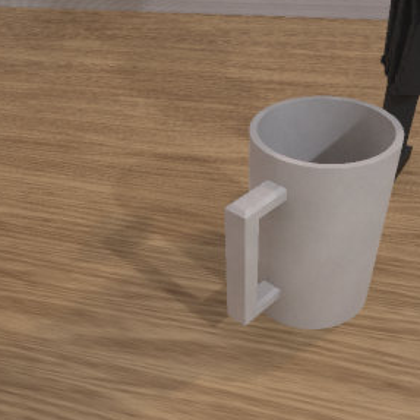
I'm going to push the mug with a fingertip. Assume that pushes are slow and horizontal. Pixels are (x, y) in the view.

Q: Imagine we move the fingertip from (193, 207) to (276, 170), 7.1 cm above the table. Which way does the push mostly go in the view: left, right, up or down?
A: right

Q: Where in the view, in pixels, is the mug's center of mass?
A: (306, 230)

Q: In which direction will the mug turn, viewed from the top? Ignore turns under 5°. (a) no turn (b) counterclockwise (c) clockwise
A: c
